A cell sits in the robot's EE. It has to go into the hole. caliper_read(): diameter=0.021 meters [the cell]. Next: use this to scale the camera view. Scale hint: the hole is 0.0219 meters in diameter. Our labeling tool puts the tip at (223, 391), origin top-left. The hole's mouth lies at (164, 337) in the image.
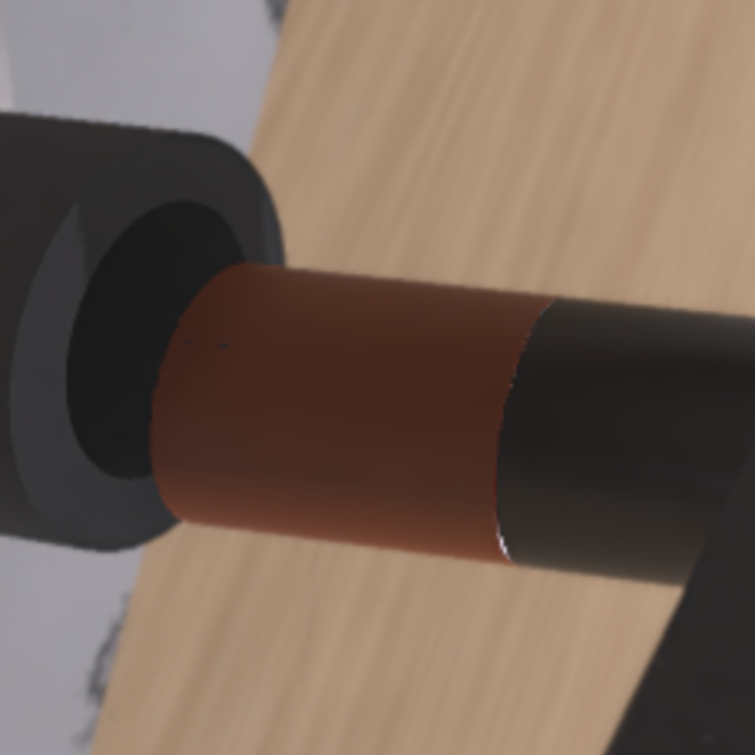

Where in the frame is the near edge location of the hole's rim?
(73, 322)
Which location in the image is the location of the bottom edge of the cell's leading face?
(193, 524)
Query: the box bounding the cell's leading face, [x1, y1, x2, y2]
[145, 262, 290, 523]
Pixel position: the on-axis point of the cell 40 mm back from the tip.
(693, 446)
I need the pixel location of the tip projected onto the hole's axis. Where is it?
(190, 341)
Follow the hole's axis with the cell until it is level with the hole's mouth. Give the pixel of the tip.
(197, 387)
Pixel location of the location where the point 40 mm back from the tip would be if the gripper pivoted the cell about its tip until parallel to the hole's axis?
(680, 459)
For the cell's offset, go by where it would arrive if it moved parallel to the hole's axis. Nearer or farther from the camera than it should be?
farther
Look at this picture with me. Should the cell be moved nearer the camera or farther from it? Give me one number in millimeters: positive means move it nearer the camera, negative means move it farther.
+6.0 mm
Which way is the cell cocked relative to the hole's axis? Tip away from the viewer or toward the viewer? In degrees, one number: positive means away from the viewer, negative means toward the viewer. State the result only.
-4.2
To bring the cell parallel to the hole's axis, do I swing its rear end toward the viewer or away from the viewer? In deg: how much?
toward, 4.2°
